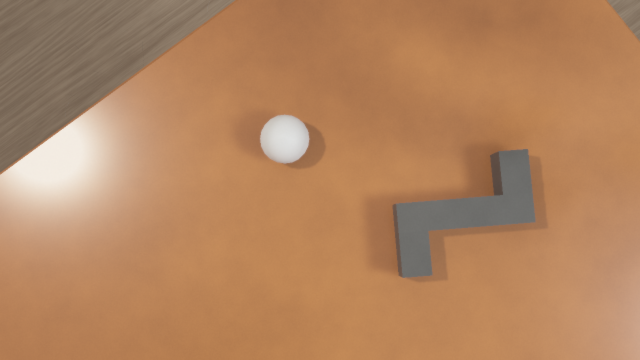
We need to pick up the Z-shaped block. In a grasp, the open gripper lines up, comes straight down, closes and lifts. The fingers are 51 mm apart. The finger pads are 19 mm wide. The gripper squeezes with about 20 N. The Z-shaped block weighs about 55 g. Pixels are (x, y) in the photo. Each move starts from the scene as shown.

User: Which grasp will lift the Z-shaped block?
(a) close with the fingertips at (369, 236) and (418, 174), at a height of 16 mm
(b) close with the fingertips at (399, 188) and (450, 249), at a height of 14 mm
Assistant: (b)

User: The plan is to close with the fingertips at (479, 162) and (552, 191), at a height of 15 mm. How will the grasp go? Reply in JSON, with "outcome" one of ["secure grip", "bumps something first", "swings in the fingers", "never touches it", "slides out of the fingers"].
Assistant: {"outcome": "secure grip"}

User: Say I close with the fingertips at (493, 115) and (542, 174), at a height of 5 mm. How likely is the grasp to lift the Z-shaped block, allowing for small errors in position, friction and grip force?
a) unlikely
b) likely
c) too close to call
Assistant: a

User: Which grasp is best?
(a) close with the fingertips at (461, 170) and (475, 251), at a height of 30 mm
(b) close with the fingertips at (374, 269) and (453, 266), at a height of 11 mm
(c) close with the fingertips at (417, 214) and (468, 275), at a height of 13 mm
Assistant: (b)

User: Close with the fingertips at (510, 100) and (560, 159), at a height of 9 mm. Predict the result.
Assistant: The fingers miss it, and close on air.

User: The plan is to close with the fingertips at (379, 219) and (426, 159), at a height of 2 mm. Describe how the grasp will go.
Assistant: A finger catches its edge, and pushes it aside.

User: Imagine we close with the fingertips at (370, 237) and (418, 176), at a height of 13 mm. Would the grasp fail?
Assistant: Yes

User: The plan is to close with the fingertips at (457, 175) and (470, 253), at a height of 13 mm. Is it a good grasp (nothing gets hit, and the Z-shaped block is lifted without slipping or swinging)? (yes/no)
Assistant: yes

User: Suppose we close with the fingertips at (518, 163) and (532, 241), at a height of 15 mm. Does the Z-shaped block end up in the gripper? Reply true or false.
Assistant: false

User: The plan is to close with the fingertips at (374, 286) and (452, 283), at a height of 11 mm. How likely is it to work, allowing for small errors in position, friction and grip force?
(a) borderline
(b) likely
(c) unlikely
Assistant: a
